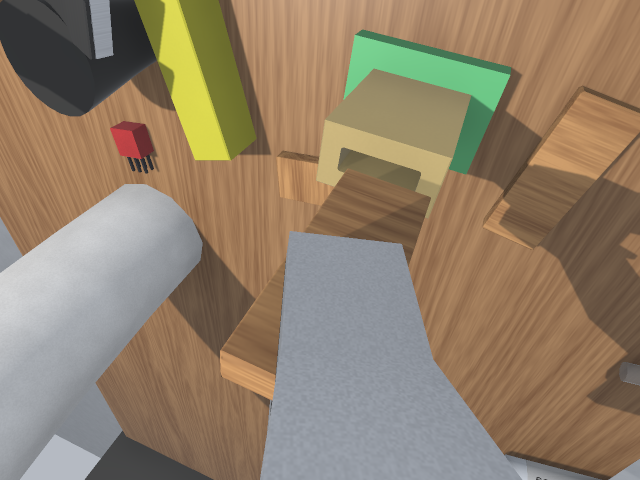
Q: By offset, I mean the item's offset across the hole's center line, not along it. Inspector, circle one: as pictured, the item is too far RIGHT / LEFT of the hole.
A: Right
